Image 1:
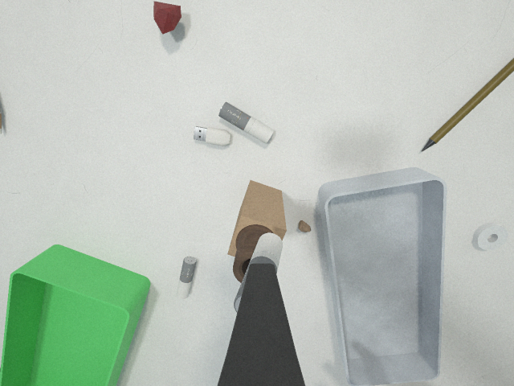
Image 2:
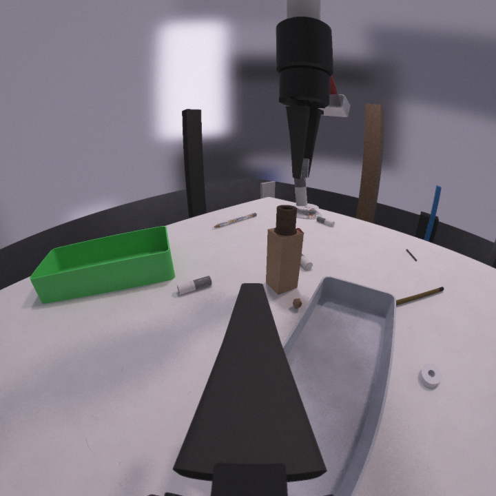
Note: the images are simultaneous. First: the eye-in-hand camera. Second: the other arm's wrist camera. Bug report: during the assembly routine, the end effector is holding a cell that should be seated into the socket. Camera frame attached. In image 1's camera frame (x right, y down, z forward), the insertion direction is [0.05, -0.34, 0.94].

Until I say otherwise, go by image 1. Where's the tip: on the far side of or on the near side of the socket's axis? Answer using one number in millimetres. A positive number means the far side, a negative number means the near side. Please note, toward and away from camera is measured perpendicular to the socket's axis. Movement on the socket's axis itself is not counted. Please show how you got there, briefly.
Image 1: tip at (270, 243), socket at (253, 270)
Image 2: tip at (301, 205), socket at (286, 207)
Let g be the gap along the axis, d the offset away from image 1's camera, and s the offset to the right in image 1
s ≈ 9.2 mm
In image 1 it looks -15.6 mm out along the axis: 0.59 g + 0.8 d - 0.04 s = -15.6
In image 2 it looks 4.0 mm out along the axis: 0.96 g - 0.22 d - 0.16 s = 4.0
Solving: g = 1.1 mm, d = -19.9 mm
=> -19.9
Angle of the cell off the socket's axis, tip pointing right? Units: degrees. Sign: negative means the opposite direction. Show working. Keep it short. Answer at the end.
Tip at (270, 243)
10 mm back along its center line: (267, 253)
If it were straight, that would be at (270, 253)
The difference has a component of 2.9 px left
At about 1.86 px/mm, that's 2.9 / 1.86 = 1.6 mm
Its tail end leans asin(1.6 / 10) = 9° that way, so its tip points right
=> 9
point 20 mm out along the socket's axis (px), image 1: (251, 293)
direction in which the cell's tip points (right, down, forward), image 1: [0.21, -0.33, 0.92]
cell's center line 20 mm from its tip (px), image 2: (300, 189)
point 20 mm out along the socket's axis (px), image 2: (287, 191)
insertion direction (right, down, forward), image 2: [0.01, 0.89, 0.45]
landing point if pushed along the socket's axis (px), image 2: (301, 206)
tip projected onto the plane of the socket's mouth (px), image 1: (270, 242)
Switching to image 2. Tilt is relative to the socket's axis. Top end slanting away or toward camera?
away
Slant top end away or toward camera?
toward
